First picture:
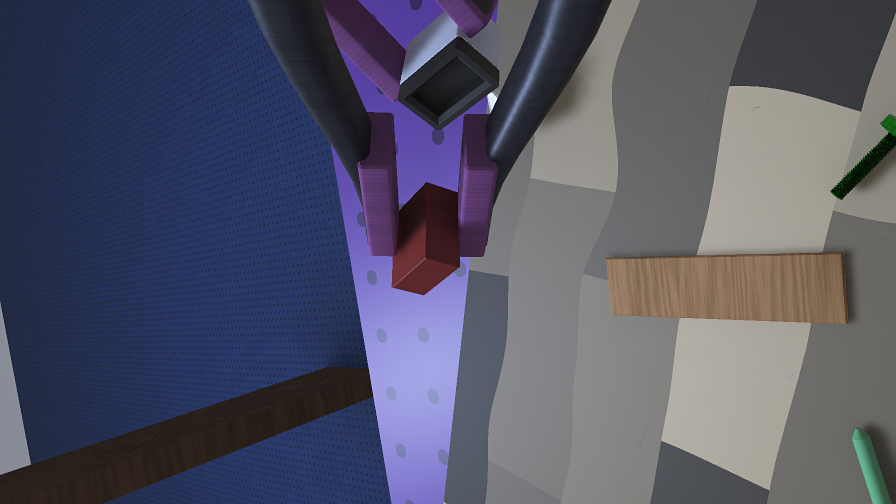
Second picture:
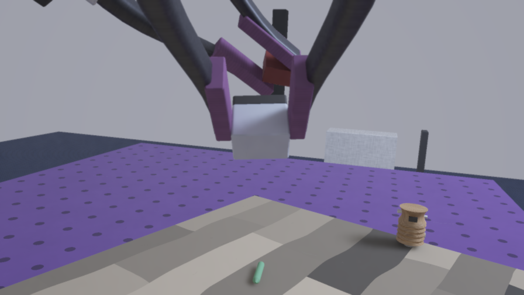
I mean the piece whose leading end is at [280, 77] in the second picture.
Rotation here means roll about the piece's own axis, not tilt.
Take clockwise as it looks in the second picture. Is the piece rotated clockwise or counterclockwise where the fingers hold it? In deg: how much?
29 degrees counterclockwise
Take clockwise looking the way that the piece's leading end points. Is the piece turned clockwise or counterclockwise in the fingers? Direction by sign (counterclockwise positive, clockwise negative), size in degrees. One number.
-29
